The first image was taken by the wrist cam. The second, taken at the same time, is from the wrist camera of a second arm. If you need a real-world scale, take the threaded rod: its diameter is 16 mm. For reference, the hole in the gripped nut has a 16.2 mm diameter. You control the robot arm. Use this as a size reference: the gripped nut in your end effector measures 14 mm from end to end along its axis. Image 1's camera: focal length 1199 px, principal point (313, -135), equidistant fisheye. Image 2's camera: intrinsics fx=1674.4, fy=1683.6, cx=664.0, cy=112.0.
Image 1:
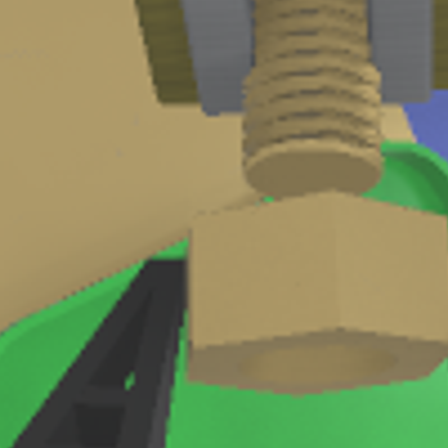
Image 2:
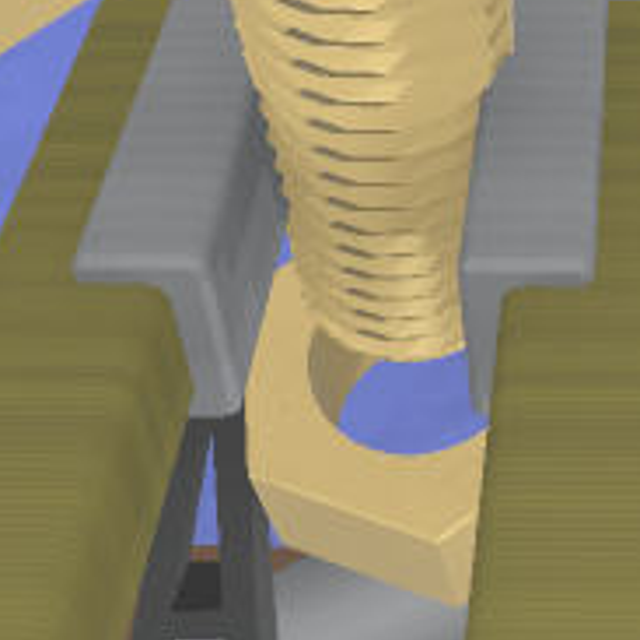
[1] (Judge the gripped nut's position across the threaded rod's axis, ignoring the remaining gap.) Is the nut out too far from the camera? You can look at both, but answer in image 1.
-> No
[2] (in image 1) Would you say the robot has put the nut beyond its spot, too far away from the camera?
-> No
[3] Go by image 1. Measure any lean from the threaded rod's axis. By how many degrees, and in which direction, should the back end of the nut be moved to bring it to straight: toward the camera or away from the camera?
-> 2°, toward the camera
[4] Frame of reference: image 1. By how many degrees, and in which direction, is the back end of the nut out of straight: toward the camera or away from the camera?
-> 2°, away from the camera
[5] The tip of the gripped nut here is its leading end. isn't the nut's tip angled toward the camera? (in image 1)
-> yes
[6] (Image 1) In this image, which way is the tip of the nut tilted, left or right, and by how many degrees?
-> Left, 3 degrees
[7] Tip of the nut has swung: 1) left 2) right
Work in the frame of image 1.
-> 1
